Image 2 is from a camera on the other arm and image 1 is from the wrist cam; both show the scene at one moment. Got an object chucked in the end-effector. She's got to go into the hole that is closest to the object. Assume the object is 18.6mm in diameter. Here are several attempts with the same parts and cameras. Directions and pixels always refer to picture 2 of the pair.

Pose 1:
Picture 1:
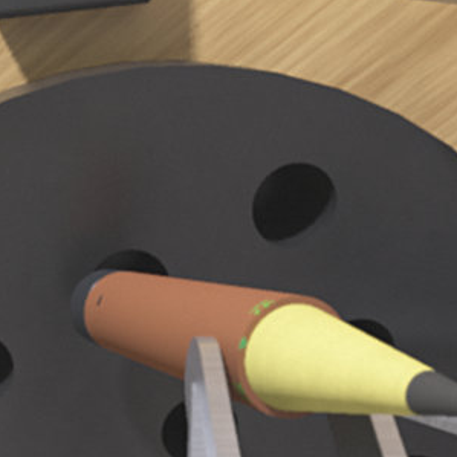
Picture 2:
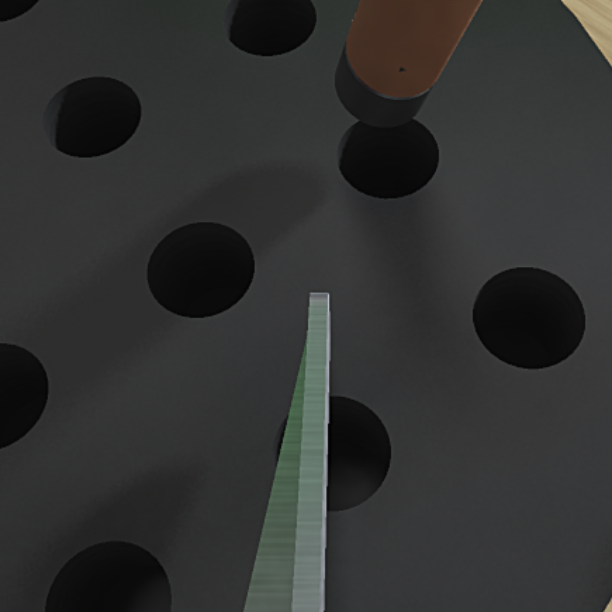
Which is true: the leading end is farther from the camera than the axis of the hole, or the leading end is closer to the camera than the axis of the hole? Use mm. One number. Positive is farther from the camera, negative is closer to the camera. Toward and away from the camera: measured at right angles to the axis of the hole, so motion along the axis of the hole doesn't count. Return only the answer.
7.6

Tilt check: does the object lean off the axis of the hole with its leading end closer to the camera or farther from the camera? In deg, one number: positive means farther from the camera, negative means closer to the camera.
9

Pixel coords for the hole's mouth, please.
(387, 154)

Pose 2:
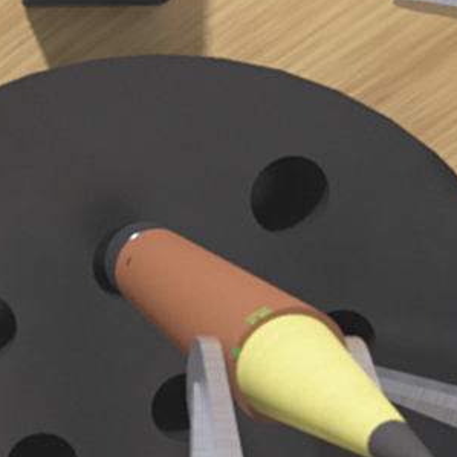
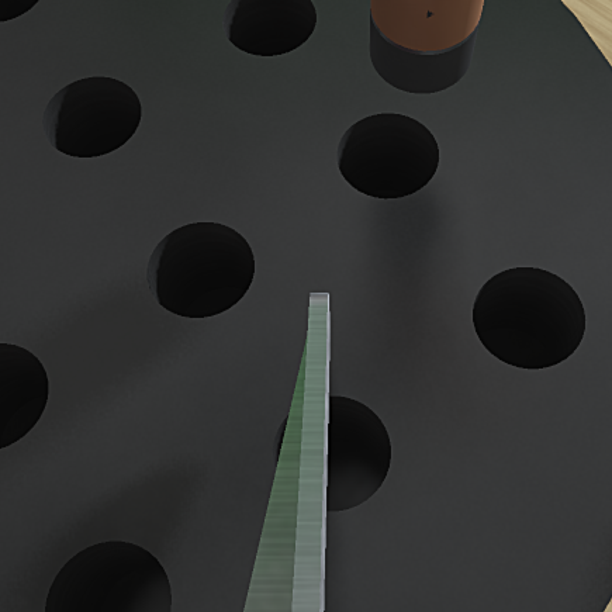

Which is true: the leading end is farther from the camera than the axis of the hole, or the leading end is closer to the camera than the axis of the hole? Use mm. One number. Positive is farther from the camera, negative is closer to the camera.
3.4

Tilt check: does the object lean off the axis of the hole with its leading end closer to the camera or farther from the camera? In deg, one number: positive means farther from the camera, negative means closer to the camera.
5

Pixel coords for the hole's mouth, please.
(387, 154)
